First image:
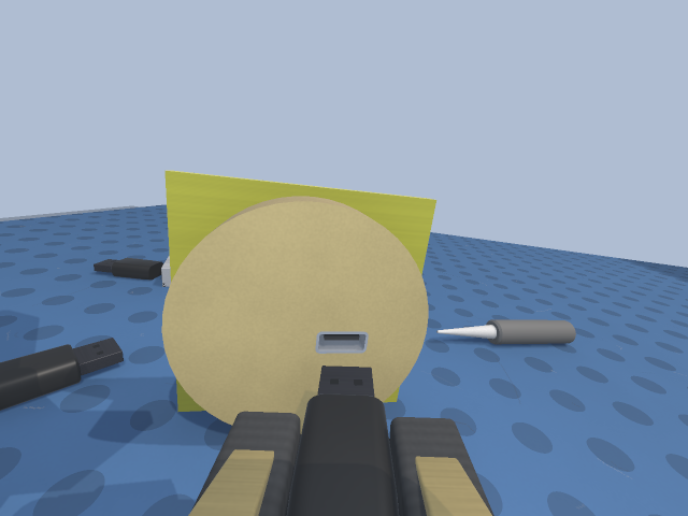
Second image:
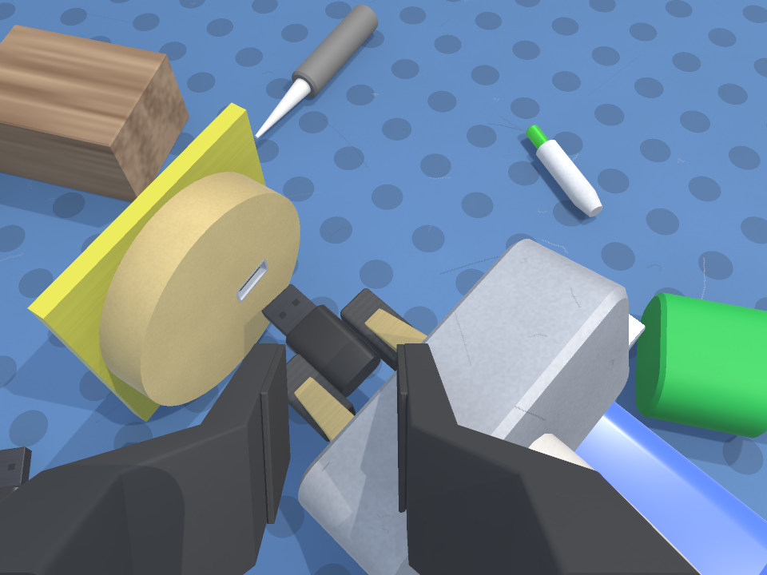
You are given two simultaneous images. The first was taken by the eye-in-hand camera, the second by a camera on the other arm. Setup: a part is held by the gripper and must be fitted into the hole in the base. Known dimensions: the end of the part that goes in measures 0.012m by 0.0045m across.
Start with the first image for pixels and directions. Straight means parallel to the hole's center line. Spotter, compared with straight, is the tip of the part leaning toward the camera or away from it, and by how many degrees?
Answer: Away from the camera, 4°

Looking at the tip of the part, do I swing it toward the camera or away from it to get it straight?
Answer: Toward

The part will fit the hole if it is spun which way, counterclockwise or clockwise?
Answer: clockwise

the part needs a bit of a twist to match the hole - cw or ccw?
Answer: cw

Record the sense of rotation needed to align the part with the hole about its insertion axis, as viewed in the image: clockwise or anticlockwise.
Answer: clockwise

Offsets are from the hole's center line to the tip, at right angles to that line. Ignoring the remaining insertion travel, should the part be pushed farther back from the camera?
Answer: No.

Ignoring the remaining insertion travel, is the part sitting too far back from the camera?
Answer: Yes.

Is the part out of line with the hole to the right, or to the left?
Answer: left

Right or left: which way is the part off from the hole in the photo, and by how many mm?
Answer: Left, 1.2 mm

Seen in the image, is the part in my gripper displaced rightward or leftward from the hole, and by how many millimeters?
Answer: Leftward, 1.2 mm

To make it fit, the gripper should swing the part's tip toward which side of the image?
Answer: Left

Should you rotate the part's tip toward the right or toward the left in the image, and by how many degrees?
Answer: Toward the left, 11°

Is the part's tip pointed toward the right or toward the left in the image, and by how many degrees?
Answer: Toward the right, 11°
